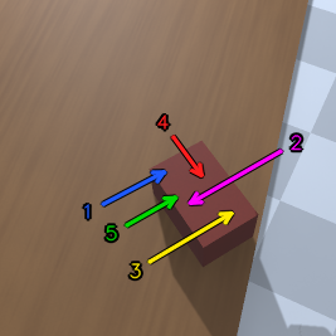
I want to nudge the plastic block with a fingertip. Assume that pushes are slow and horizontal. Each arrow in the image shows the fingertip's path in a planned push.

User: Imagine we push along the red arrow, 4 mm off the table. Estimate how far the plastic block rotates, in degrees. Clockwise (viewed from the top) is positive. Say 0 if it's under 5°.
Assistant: 8
